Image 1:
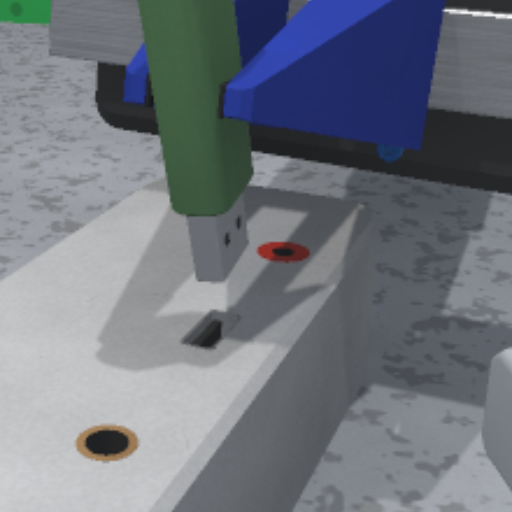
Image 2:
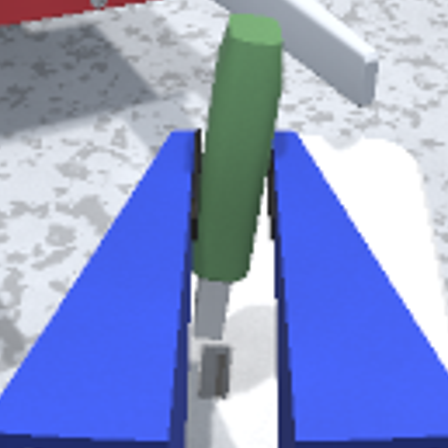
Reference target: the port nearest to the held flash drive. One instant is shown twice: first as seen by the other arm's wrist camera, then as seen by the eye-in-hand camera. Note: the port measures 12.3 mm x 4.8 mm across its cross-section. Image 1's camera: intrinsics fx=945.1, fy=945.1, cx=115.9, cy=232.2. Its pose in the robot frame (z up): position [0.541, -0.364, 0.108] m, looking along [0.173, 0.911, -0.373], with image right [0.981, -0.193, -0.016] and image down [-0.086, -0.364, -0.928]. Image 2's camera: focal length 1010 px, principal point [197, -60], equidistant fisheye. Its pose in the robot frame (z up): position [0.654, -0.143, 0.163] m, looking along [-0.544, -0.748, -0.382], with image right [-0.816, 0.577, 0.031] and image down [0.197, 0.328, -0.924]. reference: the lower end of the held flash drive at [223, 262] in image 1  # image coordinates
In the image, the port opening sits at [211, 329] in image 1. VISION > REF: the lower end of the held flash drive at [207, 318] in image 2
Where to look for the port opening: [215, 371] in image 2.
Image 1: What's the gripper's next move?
Swing the held flash drive's top 8 deg right and 7 deg away from the camera, pivoting on its bottom. Twist it 2 deg clockwise, as seen from its top. Move the held flash drive 1.5 mm left and 0.9 mm away from the camera. Then guide it straight in.
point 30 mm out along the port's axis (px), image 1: [216, 148]
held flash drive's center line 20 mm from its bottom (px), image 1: [206, 143]
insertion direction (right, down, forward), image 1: [0.02, 0.93, 0.37]
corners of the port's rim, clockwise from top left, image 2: [203, 344], [231, 346], [227, 399], [198, 397]
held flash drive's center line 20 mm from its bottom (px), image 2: [225, 211]
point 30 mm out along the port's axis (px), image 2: [223, 234]
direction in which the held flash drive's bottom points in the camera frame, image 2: [-0.13, 0.96, 0.23]
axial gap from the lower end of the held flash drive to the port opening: 12.1 mm
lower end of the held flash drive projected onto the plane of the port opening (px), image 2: [204, 369]
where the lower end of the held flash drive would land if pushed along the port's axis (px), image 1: [221, 332]
